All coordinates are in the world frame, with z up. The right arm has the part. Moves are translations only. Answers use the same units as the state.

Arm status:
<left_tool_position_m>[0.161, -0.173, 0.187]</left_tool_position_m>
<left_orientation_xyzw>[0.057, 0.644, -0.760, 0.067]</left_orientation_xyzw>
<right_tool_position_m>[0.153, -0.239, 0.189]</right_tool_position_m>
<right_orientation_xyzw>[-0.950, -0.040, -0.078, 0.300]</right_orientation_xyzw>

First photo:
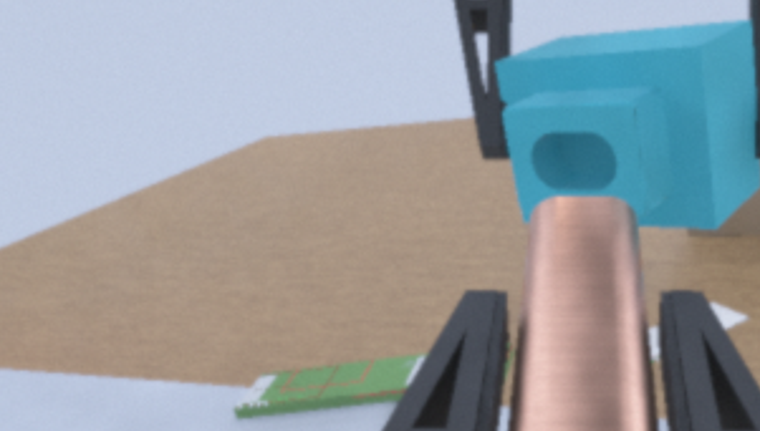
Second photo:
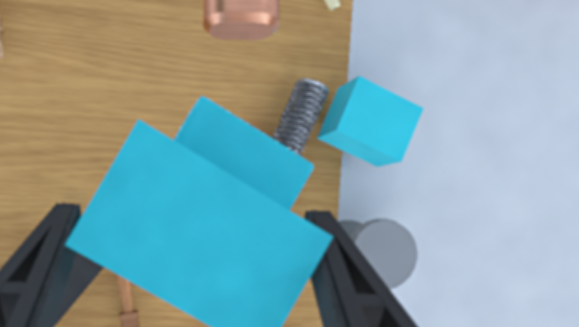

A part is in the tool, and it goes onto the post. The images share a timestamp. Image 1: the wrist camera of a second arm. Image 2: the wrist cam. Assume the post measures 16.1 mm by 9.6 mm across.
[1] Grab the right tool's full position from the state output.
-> [0.153, -0.239, 0.189]
